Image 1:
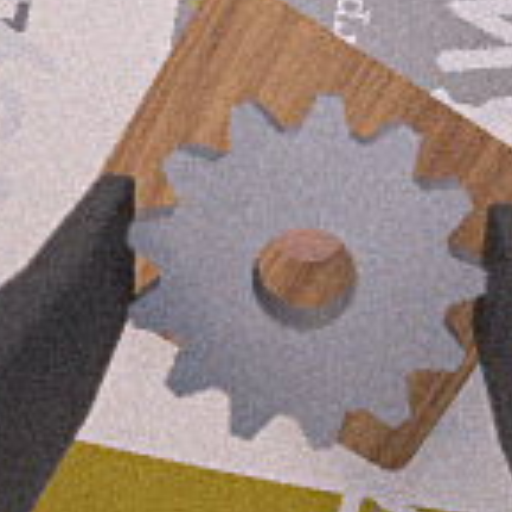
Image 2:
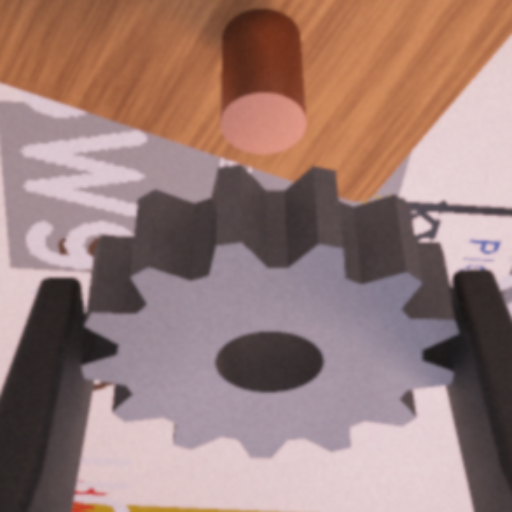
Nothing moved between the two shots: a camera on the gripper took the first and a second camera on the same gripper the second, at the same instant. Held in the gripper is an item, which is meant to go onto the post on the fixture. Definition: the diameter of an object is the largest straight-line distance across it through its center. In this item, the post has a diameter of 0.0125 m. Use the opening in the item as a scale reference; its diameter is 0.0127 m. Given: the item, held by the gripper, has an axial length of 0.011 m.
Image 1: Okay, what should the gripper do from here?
It's lined up and straight, so push it straight on.
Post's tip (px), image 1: [309, 223]
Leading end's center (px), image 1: [306, 260]
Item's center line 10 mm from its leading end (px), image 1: [304, 277]
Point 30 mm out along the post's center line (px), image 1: [306, 263]
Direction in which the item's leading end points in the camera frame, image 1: [0.04, -0.15, 0.99]
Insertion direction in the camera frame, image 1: [0.03, -0.15, 0.99]
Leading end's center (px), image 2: [267, 285]
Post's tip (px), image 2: [263, 124]
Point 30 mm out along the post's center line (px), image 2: [267, 296]
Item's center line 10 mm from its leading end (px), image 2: [269, 355]
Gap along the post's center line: 28.4 mm
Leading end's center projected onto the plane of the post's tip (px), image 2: [263, 124]
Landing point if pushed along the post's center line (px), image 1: [309, 223]
